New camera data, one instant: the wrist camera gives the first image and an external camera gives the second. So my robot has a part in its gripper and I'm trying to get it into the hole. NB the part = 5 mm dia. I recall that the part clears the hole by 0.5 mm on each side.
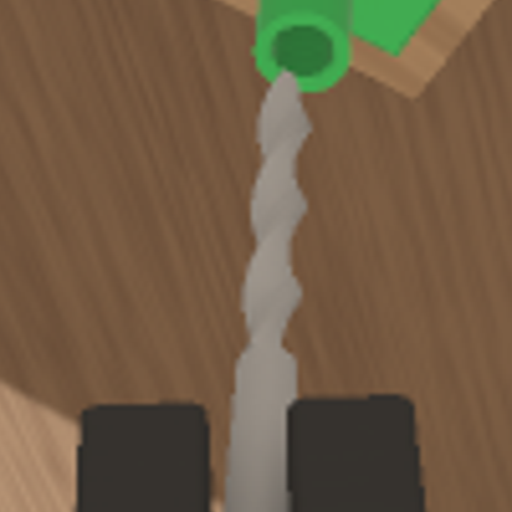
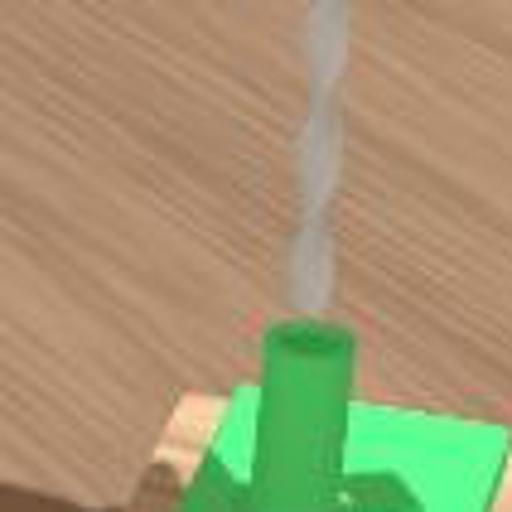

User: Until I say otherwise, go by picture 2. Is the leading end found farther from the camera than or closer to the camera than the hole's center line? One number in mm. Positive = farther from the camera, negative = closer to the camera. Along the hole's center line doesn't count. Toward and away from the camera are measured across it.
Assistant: -2
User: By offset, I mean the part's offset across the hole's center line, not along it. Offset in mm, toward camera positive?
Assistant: 2 mm
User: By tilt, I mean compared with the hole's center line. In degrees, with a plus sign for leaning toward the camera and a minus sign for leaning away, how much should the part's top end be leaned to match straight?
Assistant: +3°
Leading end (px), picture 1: [288, 92]
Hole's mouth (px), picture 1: [302, 53]
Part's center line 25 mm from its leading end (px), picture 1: [275, 254]
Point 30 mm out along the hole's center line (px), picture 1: [292, 261]
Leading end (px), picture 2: [307, 308]
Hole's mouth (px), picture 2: [310, 339]
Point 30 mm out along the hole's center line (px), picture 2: [338, 65]
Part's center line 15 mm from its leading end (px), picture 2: [317, 168]
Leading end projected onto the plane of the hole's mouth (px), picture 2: [303, 346]
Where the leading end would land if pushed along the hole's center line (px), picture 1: [289, 65]
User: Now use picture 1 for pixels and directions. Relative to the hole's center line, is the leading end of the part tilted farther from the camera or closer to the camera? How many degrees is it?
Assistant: 3° farther
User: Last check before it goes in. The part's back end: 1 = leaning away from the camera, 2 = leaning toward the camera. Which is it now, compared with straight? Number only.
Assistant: 2
